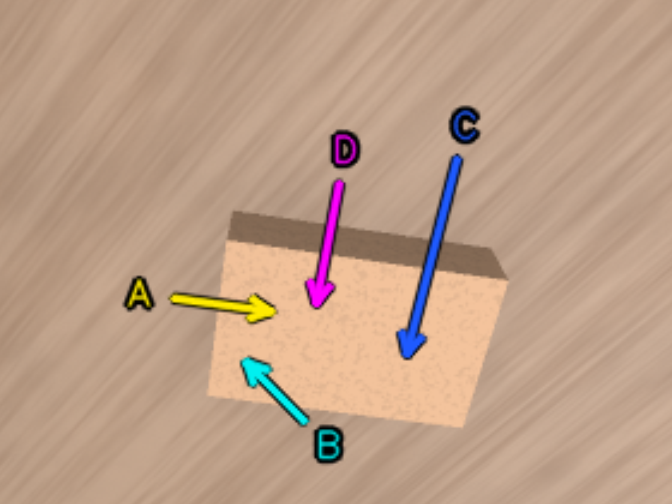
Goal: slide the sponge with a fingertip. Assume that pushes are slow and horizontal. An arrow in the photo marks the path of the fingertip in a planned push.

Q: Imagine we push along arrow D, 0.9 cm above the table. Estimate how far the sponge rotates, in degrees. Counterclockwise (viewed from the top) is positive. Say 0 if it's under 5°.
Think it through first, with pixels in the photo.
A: The push goes from (339, 183) to (316, 303).
In the photo, it goes mostly down.
The center of mass is at (350, 321). Projected to the push's height, it's at (349, 315).
The push's line passes left of the center of mass.
Pushing down, left of the center of mass, turns it counterclockwise.
Answer: 19
